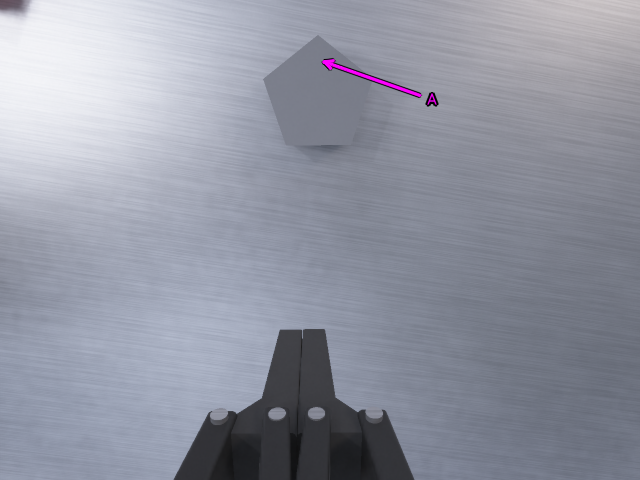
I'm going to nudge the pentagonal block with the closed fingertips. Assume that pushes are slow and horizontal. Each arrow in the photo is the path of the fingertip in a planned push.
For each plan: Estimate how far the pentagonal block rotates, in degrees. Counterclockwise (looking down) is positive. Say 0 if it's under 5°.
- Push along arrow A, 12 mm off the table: 43
